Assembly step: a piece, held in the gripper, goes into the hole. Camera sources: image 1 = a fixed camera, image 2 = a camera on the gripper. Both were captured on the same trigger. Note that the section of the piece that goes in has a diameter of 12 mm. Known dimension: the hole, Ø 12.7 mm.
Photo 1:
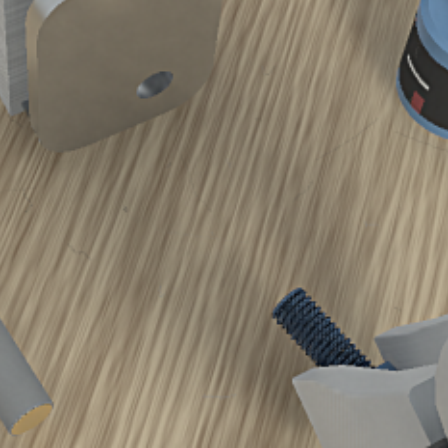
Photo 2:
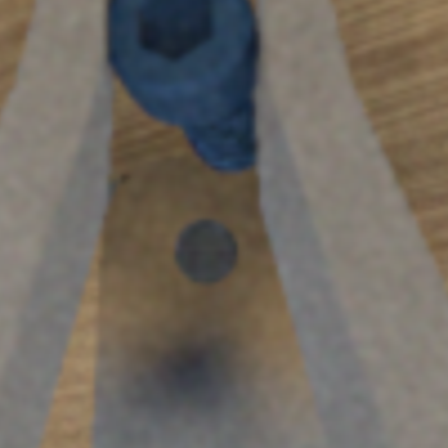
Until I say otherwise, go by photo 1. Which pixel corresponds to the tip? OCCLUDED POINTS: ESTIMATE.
(286, 301)
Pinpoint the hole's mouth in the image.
(154, 84)
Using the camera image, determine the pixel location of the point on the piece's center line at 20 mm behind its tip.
(337, 357)
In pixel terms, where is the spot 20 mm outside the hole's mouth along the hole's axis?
(185, 134)
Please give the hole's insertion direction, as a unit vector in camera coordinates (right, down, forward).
[-0.45, -0.71, 0.55]
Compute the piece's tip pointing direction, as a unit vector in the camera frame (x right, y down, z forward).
[-0.62, -0.63, 0.48]
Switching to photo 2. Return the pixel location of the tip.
(232, 135)
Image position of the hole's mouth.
(206, 251)
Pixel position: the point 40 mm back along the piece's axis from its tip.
(176, 23)
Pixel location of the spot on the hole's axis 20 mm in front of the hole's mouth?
(207, 222)
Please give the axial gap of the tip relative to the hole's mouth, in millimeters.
81.5 mm
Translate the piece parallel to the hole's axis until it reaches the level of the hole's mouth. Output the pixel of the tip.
(219, 274)
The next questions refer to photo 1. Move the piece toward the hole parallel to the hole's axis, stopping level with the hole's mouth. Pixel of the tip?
(147, 79)
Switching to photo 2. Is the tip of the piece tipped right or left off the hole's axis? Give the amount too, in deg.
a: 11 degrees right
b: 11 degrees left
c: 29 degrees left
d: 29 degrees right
a
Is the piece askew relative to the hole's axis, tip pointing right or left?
Right
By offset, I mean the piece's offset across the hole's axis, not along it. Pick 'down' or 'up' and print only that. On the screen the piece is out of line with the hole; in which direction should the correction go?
up
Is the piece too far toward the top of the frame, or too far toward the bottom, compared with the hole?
Too far toward the bottom
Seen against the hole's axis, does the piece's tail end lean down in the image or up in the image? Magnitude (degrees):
0 degrees
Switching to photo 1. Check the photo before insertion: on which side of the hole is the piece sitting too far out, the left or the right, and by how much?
The left, 1.0 mm
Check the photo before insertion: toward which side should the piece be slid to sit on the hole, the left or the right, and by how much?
The right, 1.0 mm
